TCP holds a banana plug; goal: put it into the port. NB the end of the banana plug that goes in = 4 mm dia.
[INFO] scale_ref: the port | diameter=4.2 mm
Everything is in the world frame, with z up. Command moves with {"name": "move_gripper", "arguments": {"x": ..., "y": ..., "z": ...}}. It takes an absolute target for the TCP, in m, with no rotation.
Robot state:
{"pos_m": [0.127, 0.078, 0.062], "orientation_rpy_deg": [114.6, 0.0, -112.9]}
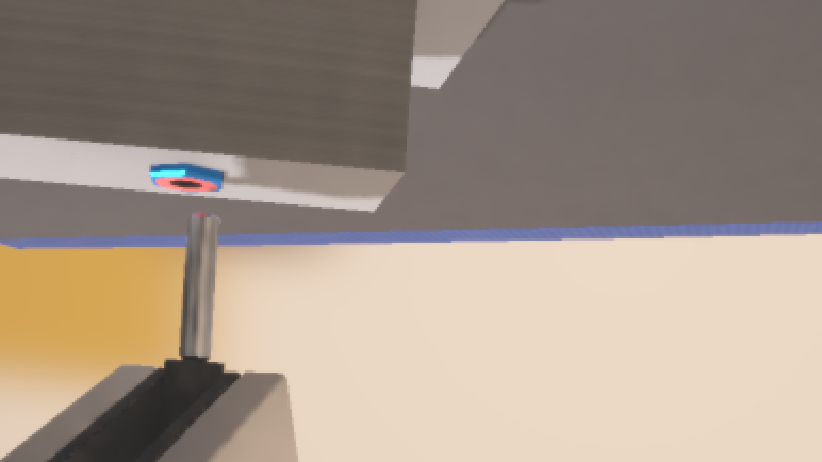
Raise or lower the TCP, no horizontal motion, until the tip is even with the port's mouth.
{"name": "move_gripper", "arguments": {"x": 0.127, "y": 0.078, "z": 0.059}}
